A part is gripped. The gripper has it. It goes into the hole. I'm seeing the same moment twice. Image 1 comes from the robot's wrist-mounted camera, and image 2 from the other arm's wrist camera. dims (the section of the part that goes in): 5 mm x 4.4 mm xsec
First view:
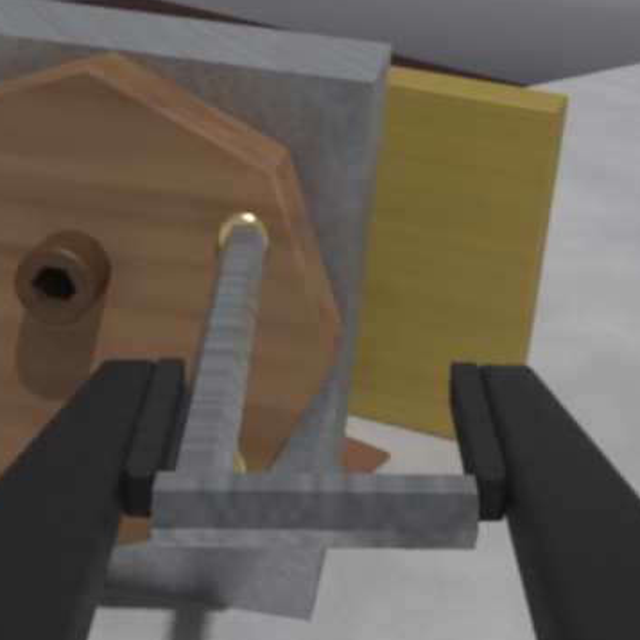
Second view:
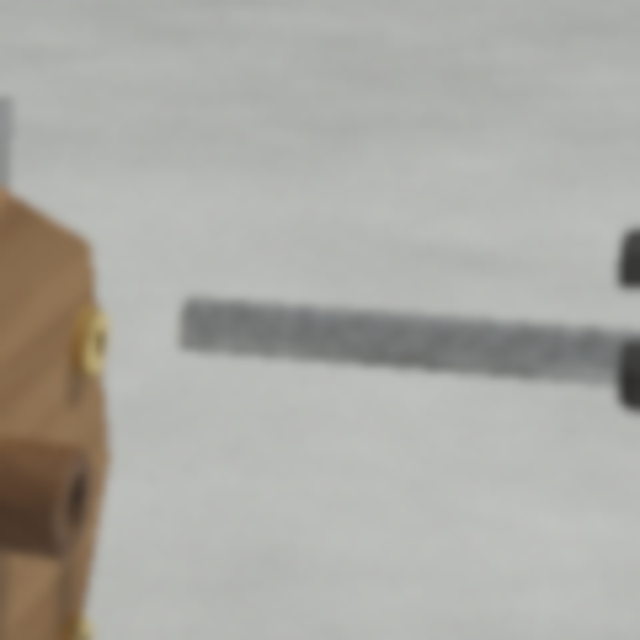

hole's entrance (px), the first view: (53, 287)
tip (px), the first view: (244, 242)
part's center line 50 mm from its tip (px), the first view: (201, 461)
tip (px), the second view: (181, 323)
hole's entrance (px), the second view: (76, 504)
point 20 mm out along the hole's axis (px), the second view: (313, 539)
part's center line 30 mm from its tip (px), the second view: (528, 350)
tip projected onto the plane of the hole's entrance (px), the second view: (161, 321)
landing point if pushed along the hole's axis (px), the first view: (247, 237)
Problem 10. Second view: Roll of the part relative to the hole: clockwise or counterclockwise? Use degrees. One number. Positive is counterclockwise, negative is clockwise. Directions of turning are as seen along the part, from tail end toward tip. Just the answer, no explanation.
5
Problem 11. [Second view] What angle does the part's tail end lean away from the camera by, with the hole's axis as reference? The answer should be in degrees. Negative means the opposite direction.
7
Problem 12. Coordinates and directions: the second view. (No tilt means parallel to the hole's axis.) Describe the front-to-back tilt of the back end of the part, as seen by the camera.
Leaning away from the camera
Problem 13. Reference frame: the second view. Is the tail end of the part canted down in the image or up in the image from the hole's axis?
up
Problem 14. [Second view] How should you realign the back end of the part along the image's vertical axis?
Tilt it down
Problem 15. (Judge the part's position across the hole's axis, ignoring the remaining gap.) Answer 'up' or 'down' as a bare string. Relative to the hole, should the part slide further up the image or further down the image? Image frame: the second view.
down
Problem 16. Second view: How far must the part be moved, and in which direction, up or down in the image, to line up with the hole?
16.5 mm down
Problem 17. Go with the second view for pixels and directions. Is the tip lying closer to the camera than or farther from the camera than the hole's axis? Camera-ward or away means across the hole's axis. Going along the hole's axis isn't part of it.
farther
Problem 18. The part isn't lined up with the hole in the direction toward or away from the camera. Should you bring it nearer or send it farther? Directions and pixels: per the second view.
Nearer
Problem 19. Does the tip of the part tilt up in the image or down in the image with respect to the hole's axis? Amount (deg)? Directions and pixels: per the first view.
up, 1°
